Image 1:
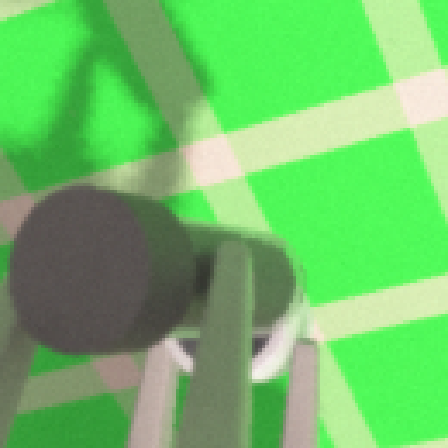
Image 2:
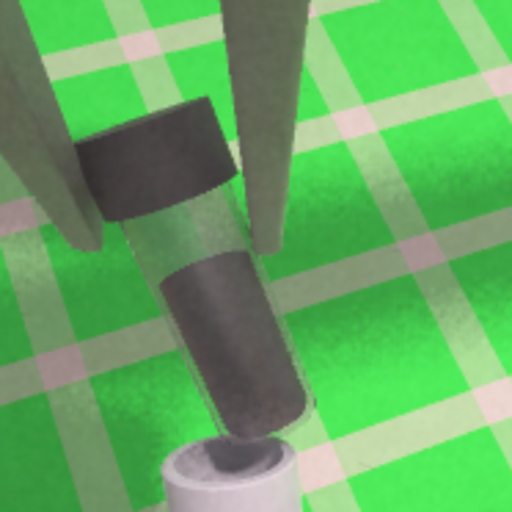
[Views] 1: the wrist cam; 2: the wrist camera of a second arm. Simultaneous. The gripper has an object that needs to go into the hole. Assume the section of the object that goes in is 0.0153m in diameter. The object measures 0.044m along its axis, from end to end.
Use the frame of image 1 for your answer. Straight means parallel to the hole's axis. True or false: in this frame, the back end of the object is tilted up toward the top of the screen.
False
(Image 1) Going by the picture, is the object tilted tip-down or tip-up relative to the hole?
tip-up
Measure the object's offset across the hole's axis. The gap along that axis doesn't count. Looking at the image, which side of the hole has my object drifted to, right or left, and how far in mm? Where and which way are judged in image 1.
Right, 6.3 mm
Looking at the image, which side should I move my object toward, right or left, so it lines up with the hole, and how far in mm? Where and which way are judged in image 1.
Left, 6.3 mm
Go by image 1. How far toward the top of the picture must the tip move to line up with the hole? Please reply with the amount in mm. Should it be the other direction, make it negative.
-4.5
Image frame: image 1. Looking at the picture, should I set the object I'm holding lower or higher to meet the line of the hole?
lower
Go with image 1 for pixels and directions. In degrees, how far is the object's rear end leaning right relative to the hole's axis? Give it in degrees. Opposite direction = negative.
-16
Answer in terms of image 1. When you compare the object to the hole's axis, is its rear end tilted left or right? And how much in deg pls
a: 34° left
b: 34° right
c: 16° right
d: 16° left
d
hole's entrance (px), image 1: x=223, y=316
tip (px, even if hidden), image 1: x=260, y=283
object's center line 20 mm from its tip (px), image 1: x=190, y=278
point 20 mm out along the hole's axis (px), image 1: x=188, y=307
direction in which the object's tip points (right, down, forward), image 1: [0.37, 0.10, 0.92]
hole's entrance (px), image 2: x=229, y=457
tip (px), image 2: x=271, y=422
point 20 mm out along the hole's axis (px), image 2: x=211, y=323
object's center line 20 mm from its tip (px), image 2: x=216, y=298
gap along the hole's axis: 3.3 mm
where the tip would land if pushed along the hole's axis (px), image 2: x=273, y=442
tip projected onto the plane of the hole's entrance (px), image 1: x=264, y=285
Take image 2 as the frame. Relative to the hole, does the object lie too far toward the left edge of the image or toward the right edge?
It lies too far toward the right edge.
